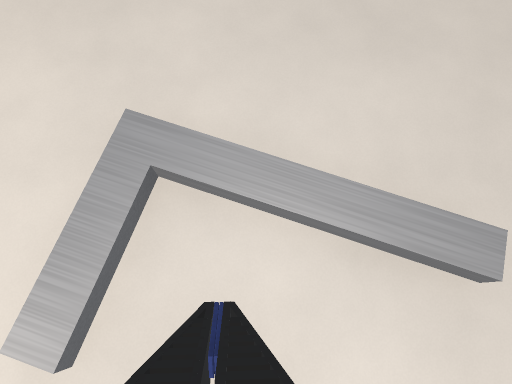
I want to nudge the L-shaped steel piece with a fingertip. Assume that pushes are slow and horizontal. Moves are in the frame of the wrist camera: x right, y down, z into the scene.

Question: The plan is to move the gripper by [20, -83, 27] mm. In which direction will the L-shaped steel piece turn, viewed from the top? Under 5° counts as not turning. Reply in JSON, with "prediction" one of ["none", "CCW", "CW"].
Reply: {"prediction": "CCW"}

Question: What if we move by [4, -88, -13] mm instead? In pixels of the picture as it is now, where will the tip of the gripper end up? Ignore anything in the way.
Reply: [227, 63]

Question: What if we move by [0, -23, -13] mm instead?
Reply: [215, 256]
